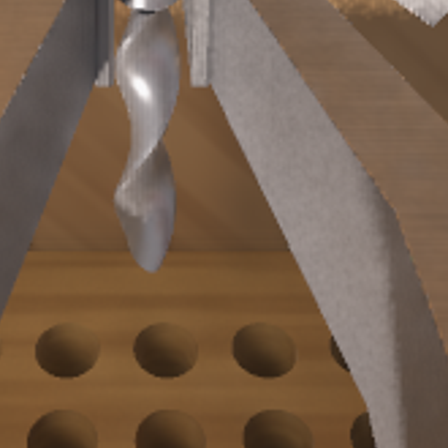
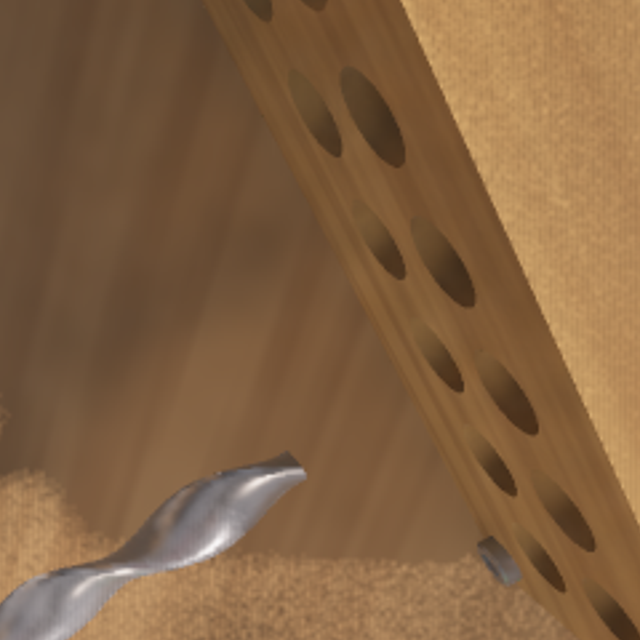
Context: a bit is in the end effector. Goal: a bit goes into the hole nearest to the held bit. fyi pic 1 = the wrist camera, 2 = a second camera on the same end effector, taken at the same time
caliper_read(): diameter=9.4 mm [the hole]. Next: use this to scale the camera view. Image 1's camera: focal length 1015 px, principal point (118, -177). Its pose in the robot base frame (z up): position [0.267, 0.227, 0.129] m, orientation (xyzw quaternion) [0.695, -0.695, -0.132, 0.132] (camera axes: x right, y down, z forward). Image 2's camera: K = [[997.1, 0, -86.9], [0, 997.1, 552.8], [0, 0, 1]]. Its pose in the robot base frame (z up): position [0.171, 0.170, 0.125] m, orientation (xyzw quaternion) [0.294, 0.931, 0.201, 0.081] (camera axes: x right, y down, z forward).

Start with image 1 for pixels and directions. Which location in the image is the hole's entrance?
(166, 349)
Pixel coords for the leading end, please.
(143, 249)
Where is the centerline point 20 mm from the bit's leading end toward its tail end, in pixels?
(145, 130)
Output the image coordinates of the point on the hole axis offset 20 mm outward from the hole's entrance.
(168, 240)
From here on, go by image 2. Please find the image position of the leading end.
(295, 465)
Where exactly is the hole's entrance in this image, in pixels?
(436, 355)
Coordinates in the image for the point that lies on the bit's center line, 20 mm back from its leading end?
(138, 557)
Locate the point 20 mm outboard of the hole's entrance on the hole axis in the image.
(262, 459)
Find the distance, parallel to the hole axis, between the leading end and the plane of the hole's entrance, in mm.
17.2 mm
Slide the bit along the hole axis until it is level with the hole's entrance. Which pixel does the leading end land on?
(444, 377)
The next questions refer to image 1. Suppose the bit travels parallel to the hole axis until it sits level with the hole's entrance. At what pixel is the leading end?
(142, 342)
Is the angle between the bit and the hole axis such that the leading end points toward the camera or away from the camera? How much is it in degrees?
0°
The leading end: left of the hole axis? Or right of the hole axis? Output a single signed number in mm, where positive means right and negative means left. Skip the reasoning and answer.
-3.4
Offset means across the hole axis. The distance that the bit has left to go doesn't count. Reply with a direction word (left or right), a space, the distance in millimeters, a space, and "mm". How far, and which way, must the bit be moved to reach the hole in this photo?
right 3.4 mm
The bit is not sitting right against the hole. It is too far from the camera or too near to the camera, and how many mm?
Too far from the camera, by 1.1 mm.
